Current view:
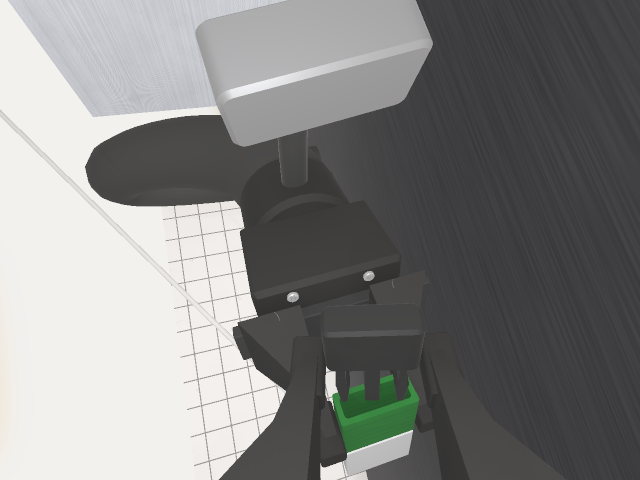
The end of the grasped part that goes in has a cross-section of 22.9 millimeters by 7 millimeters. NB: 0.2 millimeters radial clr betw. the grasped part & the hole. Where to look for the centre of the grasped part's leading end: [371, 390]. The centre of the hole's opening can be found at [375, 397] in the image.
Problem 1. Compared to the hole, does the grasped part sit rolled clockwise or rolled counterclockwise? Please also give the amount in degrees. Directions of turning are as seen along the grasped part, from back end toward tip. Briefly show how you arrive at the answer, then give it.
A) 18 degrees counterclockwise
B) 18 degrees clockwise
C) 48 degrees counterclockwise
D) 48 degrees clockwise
Across its tip, its midline runs from [340, 391] to [402, 390]
Matched to the hole, that would run from [342, 400] to [399, 381]
So it's rolled about 18° clockwise
Answer: B
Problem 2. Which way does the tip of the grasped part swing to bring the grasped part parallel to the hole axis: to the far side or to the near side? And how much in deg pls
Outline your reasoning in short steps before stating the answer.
Tip at [371, 390]
30 mm back along its center line: [371, 341]
If it were straight, that would be at [371, 339]
The difference has a component of 2.0 px to the near side
At about 3.06 px/mm, that's 2.0 / 3.06 = 0.7 mm
Its back end leans asin(0.7 / 30) = 1° that way, so its tip points to the far side
Answer: Near side, 1 degree
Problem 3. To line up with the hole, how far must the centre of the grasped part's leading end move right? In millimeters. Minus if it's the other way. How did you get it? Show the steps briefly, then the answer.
Tip at [371, 390], hole at [375, 397]
Gap along the axis ≈ 0.3 mm
Pushed straight in, it lands at [371, 391]
Its miss has a component of 3.9 px left
Scale that way ≈ 3.01 px/mm
Offset = 3.9 / 3.01 = 1.3 mm
Answer: 1.3
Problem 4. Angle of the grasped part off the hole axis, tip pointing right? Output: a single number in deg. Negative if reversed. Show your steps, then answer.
Tip at [371, 390]
30 mm back along its center line: [371, 341]
If it were straight, that would be at [371, 339]
The difference has a component of 0.3 px left
At about 3.58 px/mm, that's 0.3 / 3.58 = 0.1 mm
Its back end leans asin(0.1 / 30) = 0° that way
Answer: 0
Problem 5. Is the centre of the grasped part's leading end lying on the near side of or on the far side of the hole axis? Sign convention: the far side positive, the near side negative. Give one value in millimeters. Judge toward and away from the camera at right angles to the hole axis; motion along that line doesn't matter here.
2.1
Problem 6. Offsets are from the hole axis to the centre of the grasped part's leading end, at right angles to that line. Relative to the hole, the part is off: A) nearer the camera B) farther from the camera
B
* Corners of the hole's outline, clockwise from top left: [338, 397], [402, 376], [412, 396], [345, 419]
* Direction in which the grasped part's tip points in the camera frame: [0.10, 0.74, 0.66]
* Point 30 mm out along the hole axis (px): [376, 346]
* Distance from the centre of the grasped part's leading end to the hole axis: 2.4 mm
